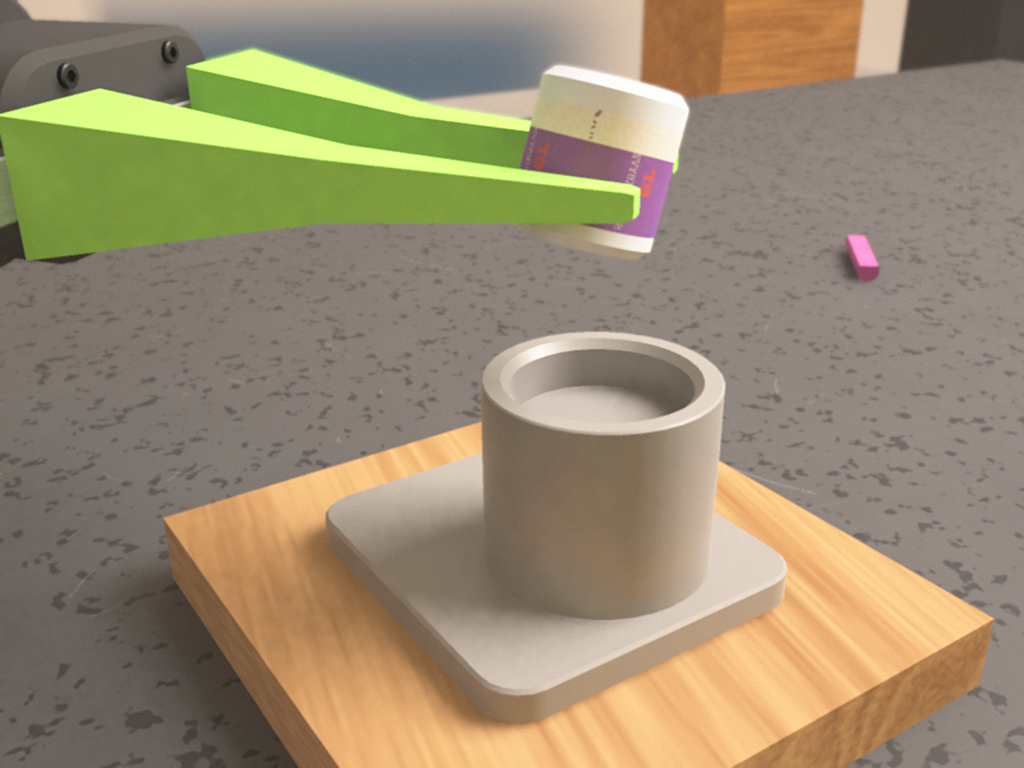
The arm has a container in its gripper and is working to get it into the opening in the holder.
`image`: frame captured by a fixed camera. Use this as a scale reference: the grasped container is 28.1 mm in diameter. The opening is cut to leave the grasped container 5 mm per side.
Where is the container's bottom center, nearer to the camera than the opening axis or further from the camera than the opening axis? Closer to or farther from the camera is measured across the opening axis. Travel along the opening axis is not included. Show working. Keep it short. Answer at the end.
Bottom at (576, 242), opening at (601, 377)
Gap along the axis ≈ 28.9 mm
Pushed straight in, it lands at (574, 378)
Its miss has a component of 2.3 px nearer to the camera
Scale that way ≈ 2.03 px/mm
Offset = 2.3 / 2.03 = 1.1 mm
Final answer: Nearer

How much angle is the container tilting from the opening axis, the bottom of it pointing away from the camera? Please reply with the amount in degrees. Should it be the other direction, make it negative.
-12

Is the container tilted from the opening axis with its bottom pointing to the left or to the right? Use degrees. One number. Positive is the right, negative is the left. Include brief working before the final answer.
Bottom at (576, 242)
30 mm back along its center line: (617, 86)
If it were straight, that would be at (579, 83)
The difference has a component of 38.1 px to the right
At about 5.45 px/mm, that's 38.1 / 5.45 = 7.0 mm
Its tail end leans asin(7.0 / 30) = 13° that way, so its bottom points to the left
Final answer: -13

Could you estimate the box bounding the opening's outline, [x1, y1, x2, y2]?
[509, 341, 695, 418]

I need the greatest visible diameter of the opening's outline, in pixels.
186 px

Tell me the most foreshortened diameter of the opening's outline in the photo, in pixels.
77 px

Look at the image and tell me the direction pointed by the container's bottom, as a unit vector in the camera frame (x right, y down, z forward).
[-0.24, 0.94, 0.23]

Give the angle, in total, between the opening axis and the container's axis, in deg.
18°
